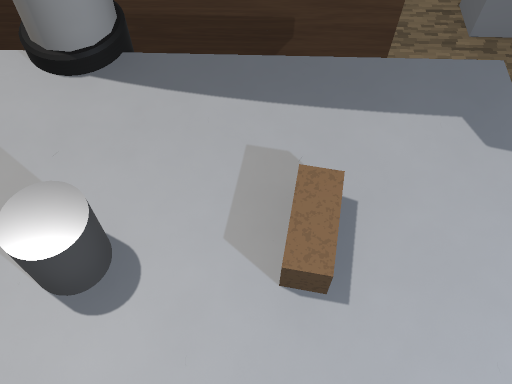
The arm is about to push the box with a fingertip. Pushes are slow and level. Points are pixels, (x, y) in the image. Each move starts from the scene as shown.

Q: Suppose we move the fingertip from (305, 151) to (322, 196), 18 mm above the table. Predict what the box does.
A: It slides, and turns clockwise by about 10° (seen from above).

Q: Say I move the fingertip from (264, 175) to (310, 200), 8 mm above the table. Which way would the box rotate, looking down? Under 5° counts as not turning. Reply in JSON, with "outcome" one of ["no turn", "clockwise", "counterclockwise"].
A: {"outcome": "clockwise"}

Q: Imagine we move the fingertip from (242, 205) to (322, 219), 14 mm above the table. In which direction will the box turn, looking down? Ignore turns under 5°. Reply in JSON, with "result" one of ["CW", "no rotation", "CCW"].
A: {"result": "CW"}

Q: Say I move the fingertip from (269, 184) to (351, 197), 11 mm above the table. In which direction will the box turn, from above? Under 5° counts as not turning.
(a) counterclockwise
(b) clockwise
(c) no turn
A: b

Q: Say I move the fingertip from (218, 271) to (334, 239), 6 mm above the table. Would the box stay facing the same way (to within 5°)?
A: No

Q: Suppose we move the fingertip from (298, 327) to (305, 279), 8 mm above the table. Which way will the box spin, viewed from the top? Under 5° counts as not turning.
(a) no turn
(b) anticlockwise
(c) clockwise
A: a

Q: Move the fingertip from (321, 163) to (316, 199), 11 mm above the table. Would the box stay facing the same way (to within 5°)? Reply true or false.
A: true

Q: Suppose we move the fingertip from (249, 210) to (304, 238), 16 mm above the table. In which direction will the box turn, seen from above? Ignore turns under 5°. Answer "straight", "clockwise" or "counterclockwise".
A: counterclockwise

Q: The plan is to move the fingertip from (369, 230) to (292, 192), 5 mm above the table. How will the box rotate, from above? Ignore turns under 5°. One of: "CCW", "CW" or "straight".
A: CCW

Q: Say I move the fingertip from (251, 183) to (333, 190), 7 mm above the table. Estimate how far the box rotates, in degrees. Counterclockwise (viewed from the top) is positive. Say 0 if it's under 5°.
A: -36
